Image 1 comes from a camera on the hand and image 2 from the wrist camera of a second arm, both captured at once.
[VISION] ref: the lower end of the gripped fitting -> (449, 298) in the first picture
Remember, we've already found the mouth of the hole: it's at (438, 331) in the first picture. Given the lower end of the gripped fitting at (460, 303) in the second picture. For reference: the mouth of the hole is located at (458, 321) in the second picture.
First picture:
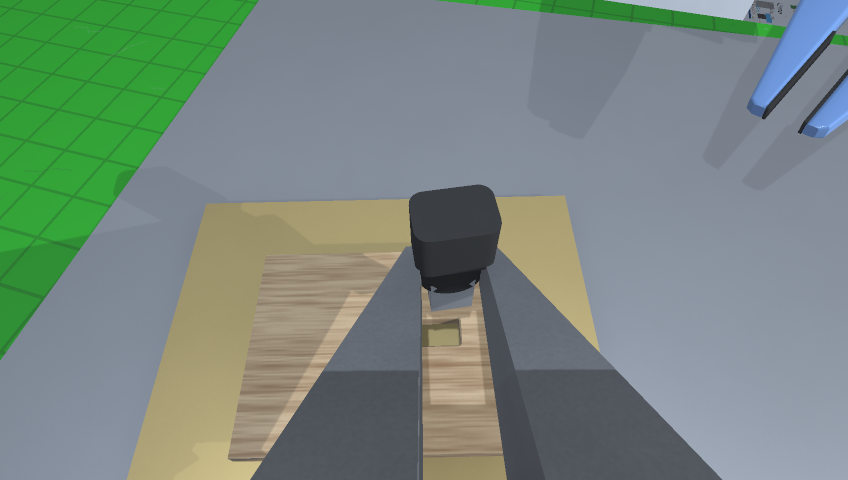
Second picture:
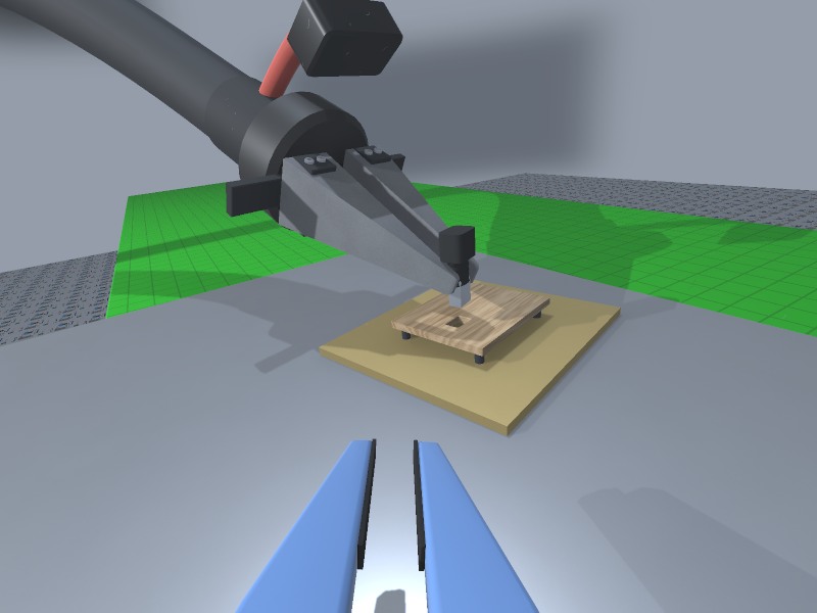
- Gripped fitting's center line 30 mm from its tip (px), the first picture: (453, 237)
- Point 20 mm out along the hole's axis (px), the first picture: (439, 300)
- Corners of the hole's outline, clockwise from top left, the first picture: (416, 318), (459, 317), (460, 344), (416, 345)
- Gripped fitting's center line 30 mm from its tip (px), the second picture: (457, 248)
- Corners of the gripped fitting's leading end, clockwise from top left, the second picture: (450, 305), (459, 298), (470, 300), (461, 307)
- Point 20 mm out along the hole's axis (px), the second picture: (456, 287)
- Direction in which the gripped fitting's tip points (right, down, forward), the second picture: [0.10, 0.91, 0.39]
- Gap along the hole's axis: 13 mm
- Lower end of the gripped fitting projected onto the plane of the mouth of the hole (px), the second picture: (461, 325)
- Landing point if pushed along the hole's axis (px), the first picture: (447, 318)

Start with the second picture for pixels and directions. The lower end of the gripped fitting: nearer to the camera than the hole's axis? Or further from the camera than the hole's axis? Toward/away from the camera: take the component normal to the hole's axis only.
Nearer

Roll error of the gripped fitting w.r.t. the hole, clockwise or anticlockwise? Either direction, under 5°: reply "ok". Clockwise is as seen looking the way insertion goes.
Anticlockwise

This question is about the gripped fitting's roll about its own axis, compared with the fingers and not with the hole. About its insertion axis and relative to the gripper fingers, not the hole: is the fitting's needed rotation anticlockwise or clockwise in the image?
clockwise

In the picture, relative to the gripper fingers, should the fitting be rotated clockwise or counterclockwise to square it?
It should be rotated clockwise.

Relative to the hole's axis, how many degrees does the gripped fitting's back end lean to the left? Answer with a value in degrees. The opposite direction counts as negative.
0

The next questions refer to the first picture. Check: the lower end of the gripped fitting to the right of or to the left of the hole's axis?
Right

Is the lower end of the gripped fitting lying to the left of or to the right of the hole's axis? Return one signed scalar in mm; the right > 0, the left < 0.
3
